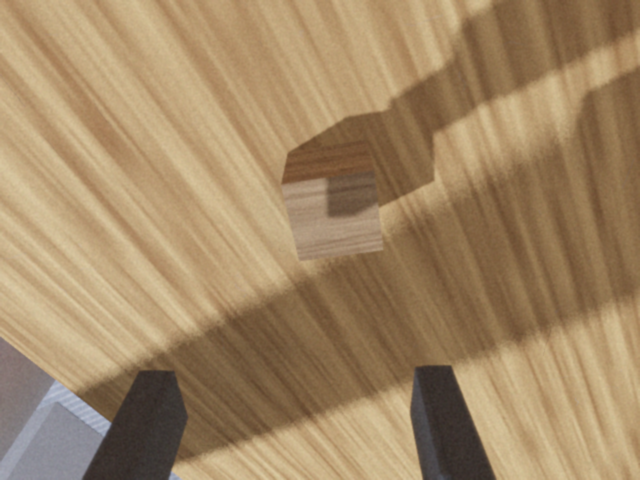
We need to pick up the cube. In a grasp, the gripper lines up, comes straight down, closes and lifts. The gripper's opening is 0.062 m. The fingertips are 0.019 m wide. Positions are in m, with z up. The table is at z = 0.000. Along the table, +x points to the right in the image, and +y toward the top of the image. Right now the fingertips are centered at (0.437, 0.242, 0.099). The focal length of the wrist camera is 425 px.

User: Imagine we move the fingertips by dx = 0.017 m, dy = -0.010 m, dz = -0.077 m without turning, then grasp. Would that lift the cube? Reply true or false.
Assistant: false

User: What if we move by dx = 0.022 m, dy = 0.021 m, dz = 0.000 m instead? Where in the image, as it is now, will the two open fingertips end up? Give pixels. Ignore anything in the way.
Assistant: (257, 337) and (512, 333)
